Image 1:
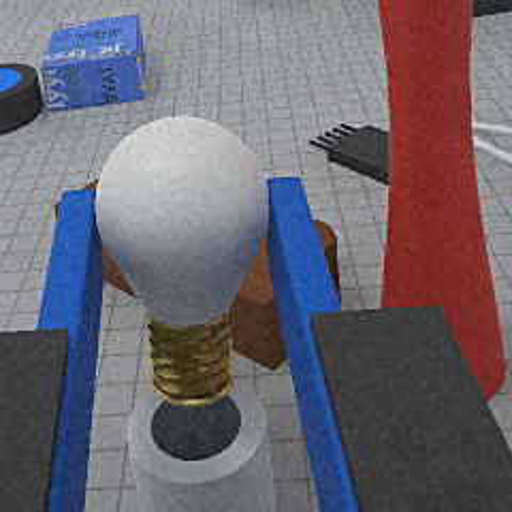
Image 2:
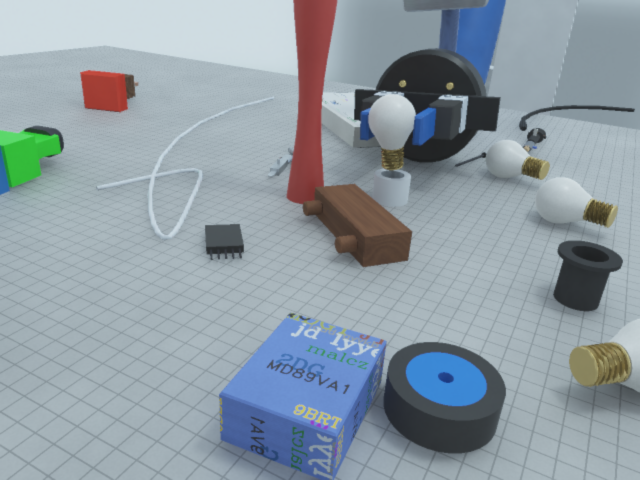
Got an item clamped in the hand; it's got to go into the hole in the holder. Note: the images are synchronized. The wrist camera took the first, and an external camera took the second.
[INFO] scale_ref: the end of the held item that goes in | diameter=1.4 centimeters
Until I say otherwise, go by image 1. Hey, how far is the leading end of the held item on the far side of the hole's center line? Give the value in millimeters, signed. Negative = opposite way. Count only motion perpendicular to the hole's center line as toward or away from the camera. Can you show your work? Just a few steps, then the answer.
Image 1: leading end at (192, 382), hole at (195, 422)
Image 2: leading end at (392, 165), hole at (392, 174)
Let g be the gap along the axis, d the offset away from image 1's camera, and s the offset to the right in image 1
s ≈ 0.5 mm
In image 1 it looks 5.8 mm out along the axis: 0.71 g + 0.7 d = 5.8
In image 2 it looks 5.3 mm out along the axis: 0.95 g - 0.32 d + 0.06 s = 5.3
Solving: g = 6.2 mm, d = 2.0 mm
Final answer: 2.0

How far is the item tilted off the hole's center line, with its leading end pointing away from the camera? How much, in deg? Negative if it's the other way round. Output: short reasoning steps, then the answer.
Leading end at (192, 382)
30 mm back along its center line: (182, 209)
If it were straight, that would be at (167, 226)
The difference has a component of 17.2 px away from the camera
At about 3.5 px/mm, that's 17.2 / 3.5 = 4.9 mm
Its top leans asin(4.9 / 30) = 9° that way, so its leading end points toward the camera
Final answer: -9

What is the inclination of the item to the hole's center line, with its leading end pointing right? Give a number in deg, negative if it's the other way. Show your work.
Leading end at (192, 382)
30 mm back along its center line: (182, 209)
If it were straight, that would be at (167, 226)
The difference has a component of 17.4 px right
At about 6.37 px/mm, that's 17.4 / 6.37 = 2.7 mm
Its top leans asin(2.7 / 30) = 5° that way, so its leading end points left
Final answer: -5

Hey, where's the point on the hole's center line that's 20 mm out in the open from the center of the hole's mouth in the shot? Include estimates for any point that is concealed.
(179, 322)

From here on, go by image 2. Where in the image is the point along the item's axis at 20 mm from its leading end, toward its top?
(392, 135)

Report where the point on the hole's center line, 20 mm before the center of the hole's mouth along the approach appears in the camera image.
(396, 143)

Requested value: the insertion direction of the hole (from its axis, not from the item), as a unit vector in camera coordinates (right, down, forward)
[-0.06, 0.89, 0.44]

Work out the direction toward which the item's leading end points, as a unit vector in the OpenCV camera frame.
[0.08, 0.83, 0.55]

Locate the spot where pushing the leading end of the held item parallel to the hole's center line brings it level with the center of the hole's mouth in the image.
(391, 175)

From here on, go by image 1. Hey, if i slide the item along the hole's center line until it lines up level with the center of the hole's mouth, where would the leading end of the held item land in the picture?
(197, 412)
